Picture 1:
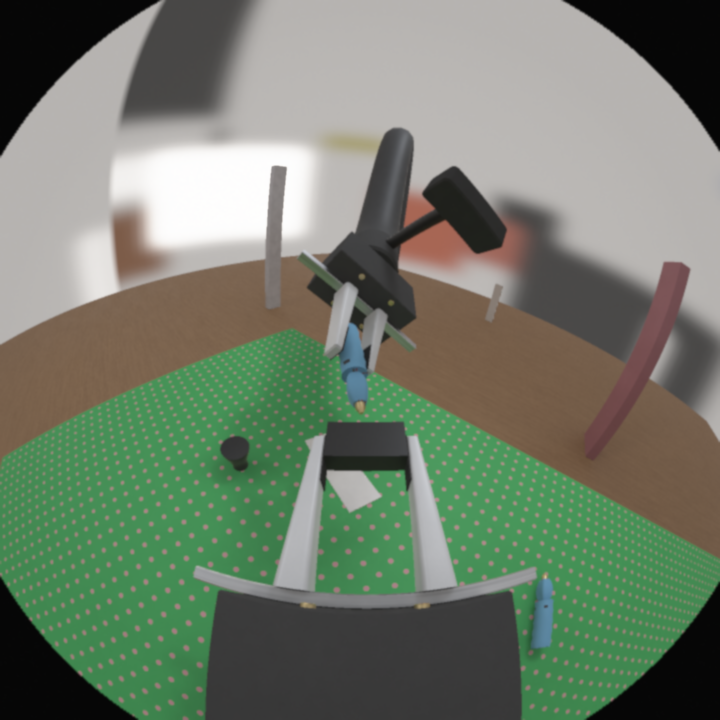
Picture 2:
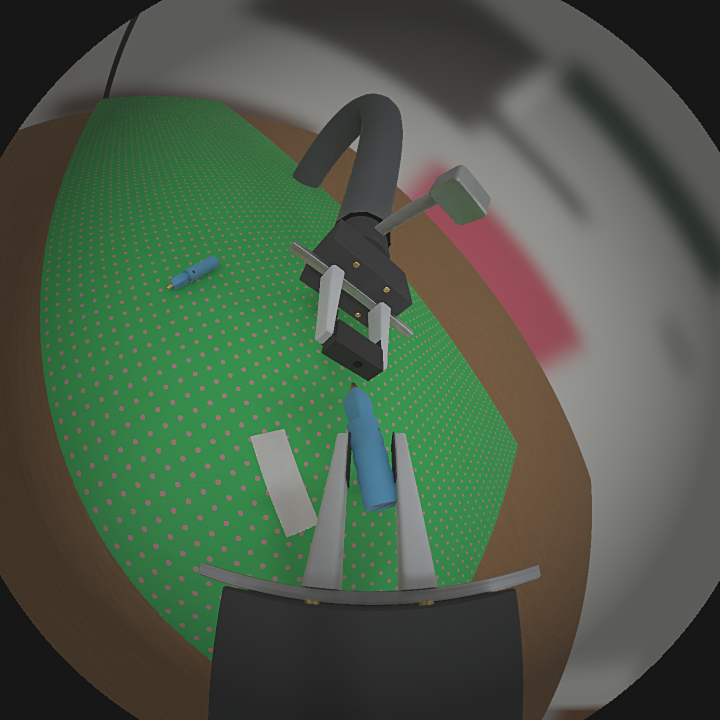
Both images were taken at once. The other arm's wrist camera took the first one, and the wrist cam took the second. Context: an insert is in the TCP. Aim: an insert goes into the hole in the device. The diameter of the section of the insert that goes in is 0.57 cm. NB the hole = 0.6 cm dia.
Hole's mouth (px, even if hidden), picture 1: (359, 429)
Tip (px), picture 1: (361, 413)
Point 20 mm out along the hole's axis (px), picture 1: (360, 401)
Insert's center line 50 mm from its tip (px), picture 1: (350, 350)
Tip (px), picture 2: (352, 383)
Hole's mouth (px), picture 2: (357, 364)
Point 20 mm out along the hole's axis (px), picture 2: (356, 390)
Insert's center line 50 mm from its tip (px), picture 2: (372, 464)
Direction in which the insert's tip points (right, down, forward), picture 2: [-0.20, -0.71, 0.67]
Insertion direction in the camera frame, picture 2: [0.02, -0.73, 0.68]
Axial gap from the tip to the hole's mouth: 13.7 mm
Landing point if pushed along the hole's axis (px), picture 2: (353, 366)
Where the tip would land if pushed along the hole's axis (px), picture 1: (361, 433)
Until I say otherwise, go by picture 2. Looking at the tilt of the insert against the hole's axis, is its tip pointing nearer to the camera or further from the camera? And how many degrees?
Further, 1°
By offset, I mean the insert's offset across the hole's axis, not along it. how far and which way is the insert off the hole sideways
2.3 mm left
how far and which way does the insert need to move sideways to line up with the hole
2.3 mm right
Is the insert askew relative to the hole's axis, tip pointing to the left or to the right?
Left
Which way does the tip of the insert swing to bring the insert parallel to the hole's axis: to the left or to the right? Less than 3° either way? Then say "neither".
Right
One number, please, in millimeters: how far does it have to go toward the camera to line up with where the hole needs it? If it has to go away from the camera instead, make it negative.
+1.8 mm
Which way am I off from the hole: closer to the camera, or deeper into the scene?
Deeper into the scene.
